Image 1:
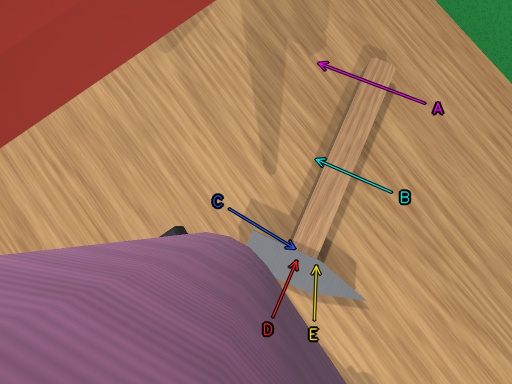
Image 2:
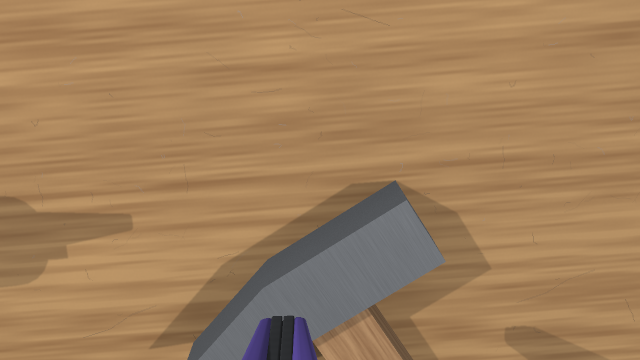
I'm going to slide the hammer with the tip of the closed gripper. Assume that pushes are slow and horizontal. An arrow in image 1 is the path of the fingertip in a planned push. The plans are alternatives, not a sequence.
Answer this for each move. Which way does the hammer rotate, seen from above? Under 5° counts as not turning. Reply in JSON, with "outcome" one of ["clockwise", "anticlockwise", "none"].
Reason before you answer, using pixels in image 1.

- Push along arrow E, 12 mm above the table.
Center of mass: [297, 253]
Path: [314, 320] to [316, 266]
Looking along the push, its line passes 17 mm right of the center of mass.
Pushing on the right turns it counterclockwise.
Answer: {"outcome": "anticlockwise"}

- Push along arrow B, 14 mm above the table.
Center of mass: [297, 253]
Path: [391, 192] to [316, 159]
Looking along the push, its line passes 81 mm right of the center of mass.
Pushing on the right turns it counterclockwise.
Answer: {"outcome": "anticlockwise"}
